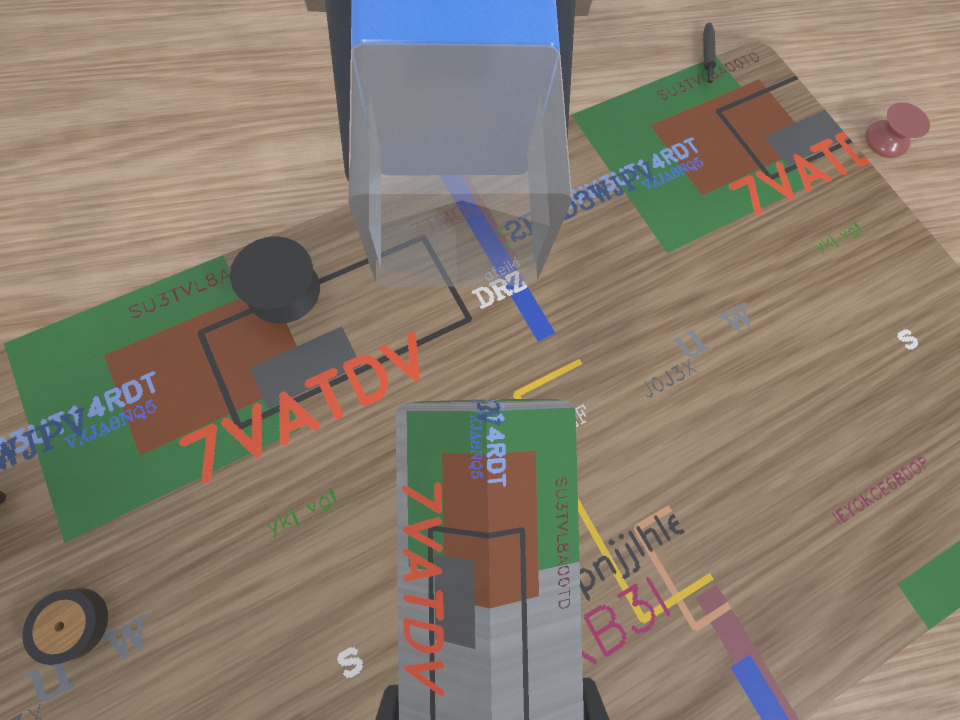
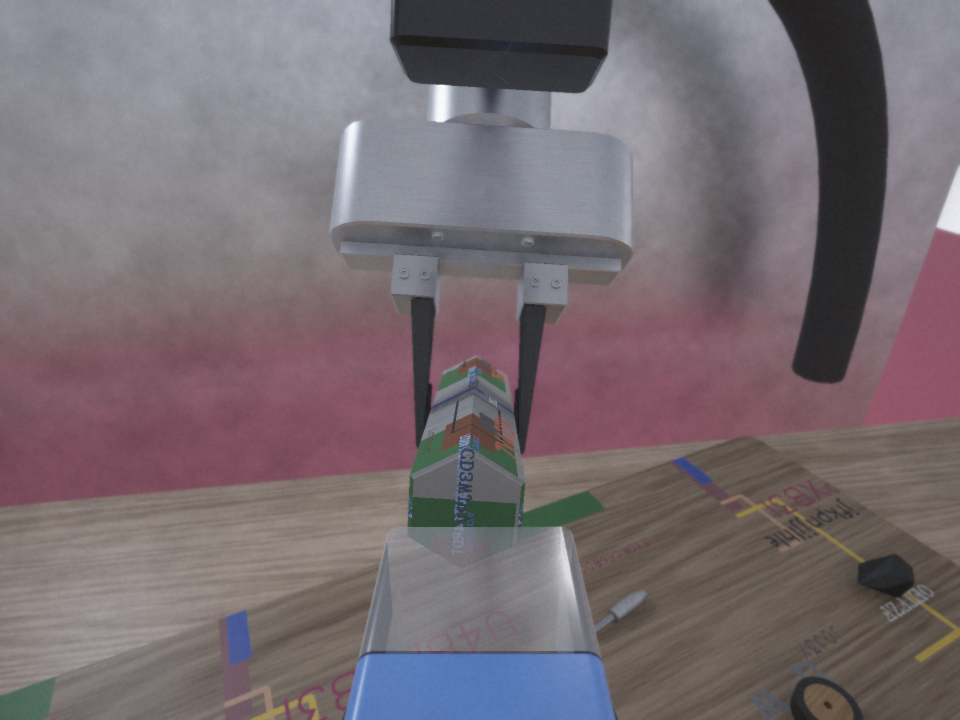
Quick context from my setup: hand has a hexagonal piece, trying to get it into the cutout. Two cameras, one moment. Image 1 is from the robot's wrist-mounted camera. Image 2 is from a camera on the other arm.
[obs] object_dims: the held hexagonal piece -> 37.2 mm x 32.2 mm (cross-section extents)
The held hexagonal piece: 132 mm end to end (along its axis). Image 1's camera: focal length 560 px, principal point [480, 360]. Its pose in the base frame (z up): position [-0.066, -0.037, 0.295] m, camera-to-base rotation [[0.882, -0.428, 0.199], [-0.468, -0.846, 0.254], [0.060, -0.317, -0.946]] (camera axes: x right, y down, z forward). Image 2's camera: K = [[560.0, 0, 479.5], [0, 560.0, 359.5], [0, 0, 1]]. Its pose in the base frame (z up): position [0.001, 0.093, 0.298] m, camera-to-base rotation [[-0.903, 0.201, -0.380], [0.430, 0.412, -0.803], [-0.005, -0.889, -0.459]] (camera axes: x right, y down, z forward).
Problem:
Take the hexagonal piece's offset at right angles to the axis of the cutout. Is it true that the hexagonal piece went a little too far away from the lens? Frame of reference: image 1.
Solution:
No

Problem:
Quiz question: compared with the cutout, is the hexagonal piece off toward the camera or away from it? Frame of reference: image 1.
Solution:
Toward it

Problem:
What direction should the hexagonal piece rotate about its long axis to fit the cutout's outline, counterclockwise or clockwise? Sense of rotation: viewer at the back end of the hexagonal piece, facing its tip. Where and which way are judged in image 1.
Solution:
clockwise

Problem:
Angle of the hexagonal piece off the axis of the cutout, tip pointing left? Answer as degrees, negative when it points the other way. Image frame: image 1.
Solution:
-1

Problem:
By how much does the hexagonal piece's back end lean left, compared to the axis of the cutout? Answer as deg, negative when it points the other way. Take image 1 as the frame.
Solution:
1

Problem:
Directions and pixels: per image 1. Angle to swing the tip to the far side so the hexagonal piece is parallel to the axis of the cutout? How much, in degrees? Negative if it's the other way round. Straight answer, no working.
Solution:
10

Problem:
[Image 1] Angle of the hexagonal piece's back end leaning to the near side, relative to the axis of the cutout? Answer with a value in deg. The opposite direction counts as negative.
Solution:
-10

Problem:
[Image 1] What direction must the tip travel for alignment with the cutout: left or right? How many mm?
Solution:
left, 4.1 mm

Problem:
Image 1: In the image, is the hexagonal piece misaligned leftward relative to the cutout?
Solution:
No
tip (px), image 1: [484, 401]
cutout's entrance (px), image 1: [459, 248]
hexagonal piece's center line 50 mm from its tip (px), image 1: [489, 662]
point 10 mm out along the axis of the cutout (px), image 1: [460, 293]
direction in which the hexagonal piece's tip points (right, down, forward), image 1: [-0.02, -1.00, 0.05]
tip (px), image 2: [465, 511]
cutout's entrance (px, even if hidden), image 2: [480, 608]
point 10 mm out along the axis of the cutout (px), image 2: [480, 576]
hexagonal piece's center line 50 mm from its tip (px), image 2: [470, 447]
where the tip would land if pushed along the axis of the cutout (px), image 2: [461, 602]
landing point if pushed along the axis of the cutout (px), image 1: [478, 245]

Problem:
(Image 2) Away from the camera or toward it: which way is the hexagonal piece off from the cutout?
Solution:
toward

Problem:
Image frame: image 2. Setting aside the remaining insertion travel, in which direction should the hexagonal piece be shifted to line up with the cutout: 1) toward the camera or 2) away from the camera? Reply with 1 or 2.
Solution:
2

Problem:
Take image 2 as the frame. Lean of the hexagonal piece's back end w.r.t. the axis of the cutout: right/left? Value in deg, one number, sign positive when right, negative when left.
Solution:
1

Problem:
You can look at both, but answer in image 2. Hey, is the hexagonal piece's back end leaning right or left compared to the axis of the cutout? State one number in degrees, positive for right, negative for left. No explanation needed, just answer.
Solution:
1
